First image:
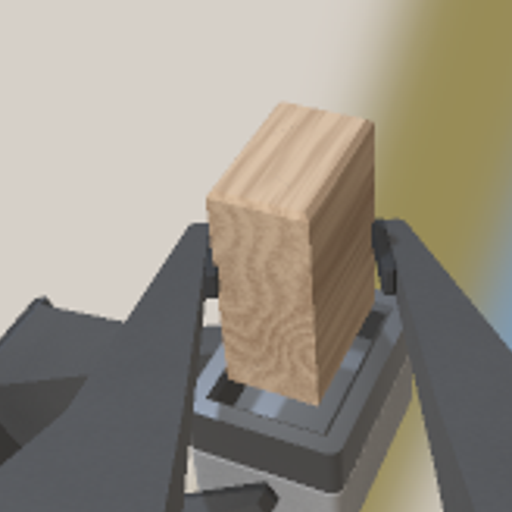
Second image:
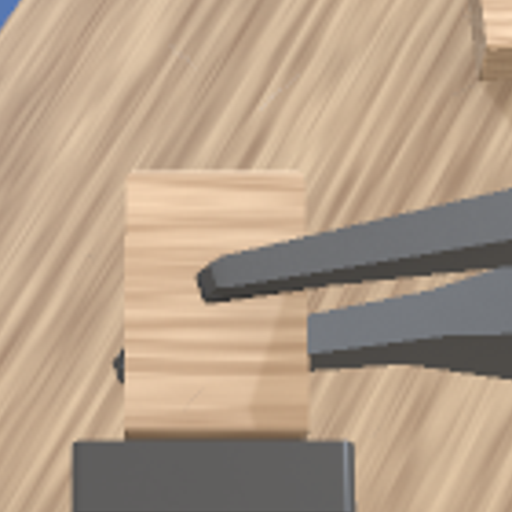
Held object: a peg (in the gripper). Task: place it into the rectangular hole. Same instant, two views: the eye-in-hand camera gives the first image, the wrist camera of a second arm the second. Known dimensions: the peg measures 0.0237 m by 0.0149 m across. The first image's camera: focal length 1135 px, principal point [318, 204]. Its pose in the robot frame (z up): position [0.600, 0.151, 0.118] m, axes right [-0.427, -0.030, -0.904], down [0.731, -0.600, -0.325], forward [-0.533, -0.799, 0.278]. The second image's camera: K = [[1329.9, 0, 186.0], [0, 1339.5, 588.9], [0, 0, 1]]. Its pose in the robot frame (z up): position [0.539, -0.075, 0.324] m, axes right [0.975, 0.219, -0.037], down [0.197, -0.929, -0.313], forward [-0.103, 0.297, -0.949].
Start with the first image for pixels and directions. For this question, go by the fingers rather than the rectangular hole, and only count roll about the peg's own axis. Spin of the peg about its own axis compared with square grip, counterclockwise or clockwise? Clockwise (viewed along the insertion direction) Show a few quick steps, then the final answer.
Across its tip, its midline runs from [266, 331] to [342, 353]
Square in the fingers, that would run from [262, 344] to [345, 340]
So it's rolled about 25° clockwise
Answer: clockwise
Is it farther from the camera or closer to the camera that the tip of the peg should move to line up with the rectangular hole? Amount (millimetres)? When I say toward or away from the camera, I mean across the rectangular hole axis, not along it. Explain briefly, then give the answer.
The first image: tip at [304, 342], rectangular hole at [303, 351]
The second image: tip at [215, 453], rectangular hole at [211, 471]
Let g be the gap along the axis, d the offset away from the first image's camera, and s the offset to the right in the first image
s ≈ 0.2 mm
In the first image it looks 1.3 mm out along the axis: 0.69 g + 0.72 d = 1.3
In the second image it looks 0.5 mm across the axis (right is positive): -0.89 d - 0.46 s = 0.5
Solving: g = 2.6 mm, d = -0.7 mm
Answer: 0.7 mm farther
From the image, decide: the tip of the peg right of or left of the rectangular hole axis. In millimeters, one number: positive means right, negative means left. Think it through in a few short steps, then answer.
Tip at [304, 342], rectangular hole at [303, 351]
Gap along the axis ≈ 2.7 mm
Pushed straight in, it lands at [304, 354]
Its miss has a component of 1.5 px right
Scale that way ≈ 6.29 px/mm
Offset = 1.5 / 6.29 = 0.2 mm
Answer: 0.2
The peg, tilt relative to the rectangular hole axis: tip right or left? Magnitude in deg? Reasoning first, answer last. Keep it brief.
Tip at [304, 342]
30 mm back along its center line: [295, 192]
If it were straight, that would be at [294, 192]
The difference has a component of 0.5 px right
At about 7.11 px/mm, that's 0.5 / 7.11 = 0.1 mm
Its tail end leans asin(0.1 / 30) = 0° that way
Answer: 0 deg
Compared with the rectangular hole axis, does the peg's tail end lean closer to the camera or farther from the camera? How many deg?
0 deg
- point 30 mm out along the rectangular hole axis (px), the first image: [293, 204]
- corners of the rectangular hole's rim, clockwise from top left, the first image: [285, 282], [386, 309], [323, 429], [213, 396]
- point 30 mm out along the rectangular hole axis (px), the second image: [210, 258]
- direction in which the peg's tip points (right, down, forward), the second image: [0.00, 0.98, -0.21]
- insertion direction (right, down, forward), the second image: [0.00, 0.98, -0.21]
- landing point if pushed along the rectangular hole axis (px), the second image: [215, 472]
